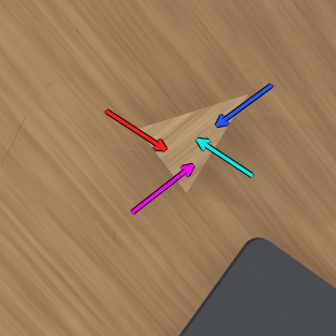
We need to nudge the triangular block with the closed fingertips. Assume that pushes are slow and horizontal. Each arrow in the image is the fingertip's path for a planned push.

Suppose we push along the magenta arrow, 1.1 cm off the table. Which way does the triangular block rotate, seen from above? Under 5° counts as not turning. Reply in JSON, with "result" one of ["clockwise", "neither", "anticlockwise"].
{"result": "anticlockwise"}

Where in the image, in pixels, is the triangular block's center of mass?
(188, 143)

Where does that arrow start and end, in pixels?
From (133, 211) to (192, 165)
